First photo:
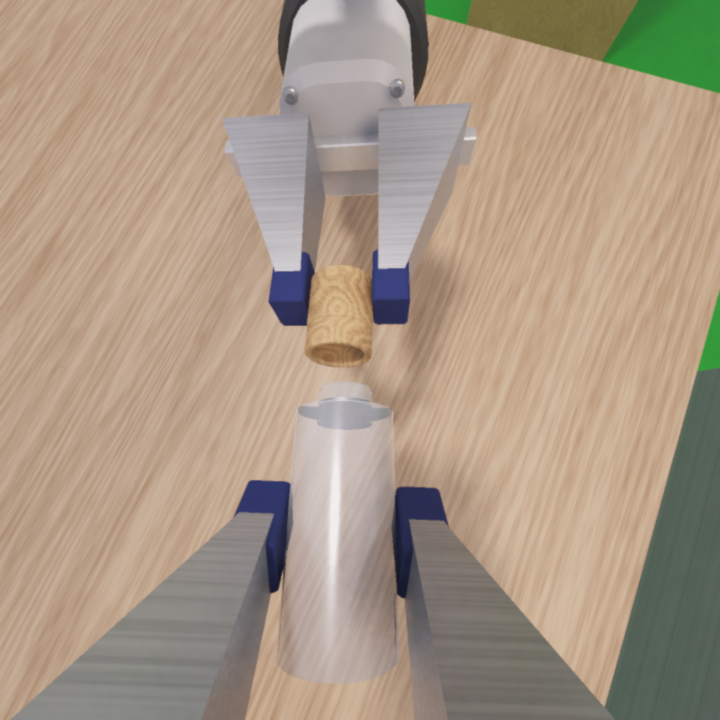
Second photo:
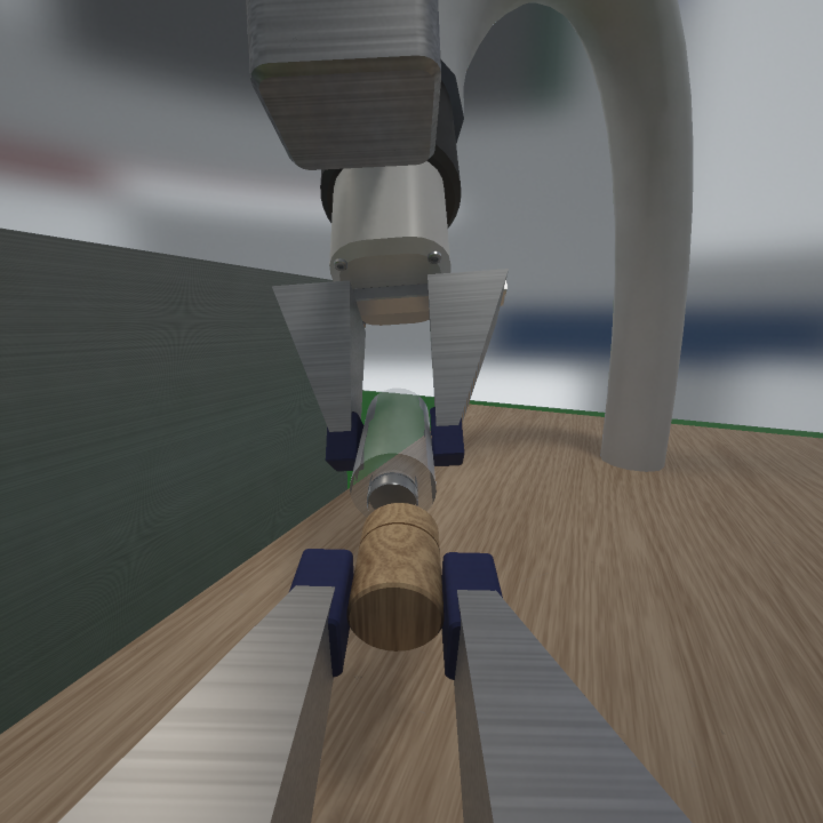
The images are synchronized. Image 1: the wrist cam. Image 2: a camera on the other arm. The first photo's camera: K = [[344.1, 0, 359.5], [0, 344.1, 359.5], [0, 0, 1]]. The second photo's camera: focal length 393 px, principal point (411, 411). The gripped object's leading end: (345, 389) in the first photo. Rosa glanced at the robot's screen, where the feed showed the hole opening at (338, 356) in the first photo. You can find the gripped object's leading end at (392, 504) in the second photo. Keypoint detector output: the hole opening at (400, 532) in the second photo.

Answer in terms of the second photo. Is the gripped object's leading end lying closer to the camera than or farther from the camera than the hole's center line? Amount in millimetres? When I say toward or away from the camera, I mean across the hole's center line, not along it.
closer, 0.6 mm

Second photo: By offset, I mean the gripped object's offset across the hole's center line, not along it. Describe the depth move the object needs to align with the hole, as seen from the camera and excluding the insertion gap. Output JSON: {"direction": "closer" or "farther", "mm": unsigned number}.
{"direction": "farther", "mm": 0.6}
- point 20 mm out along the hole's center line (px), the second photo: (403, 485)
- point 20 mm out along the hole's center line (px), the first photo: (333, 428)
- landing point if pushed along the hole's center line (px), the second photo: (389, 530)

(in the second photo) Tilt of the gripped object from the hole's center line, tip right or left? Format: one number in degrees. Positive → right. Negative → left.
1

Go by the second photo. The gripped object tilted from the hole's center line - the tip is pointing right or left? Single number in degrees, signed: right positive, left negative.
1
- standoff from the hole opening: 9.9 mm
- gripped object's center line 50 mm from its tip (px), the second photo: (397, 422)
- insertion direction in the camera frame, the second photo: [-0.02, 0.41, -0.91]
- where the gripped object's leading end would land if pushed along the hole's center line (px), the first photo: (347, 354)

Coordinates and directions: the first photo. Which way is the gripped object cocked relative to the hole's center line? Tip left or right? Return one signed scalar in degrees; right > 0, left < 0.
-1
